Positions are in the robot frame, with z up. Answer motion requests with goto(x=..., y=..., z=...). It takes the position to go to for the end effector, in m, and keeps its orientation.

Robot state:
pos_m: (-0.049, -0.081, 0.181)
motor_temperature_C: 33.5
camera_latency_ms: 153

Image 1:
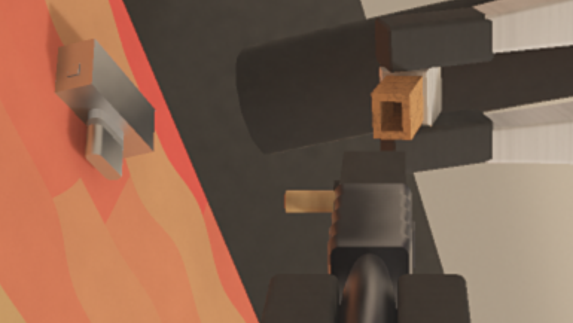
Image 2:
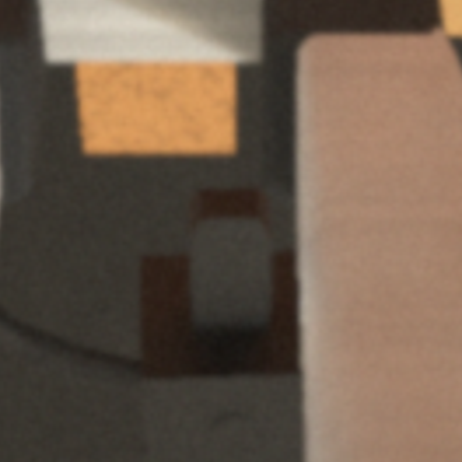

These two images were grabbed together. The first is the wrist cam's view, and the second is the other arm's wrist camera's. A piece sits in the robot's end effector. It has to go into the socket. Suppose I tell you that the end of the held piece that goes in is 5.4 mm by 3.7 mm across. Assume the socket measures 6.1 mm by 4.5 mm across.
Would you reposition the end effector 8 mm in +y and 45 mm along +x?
goto(x=-0.004, y=-0.073, z=0.181)

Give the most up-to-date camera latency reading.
153 ms
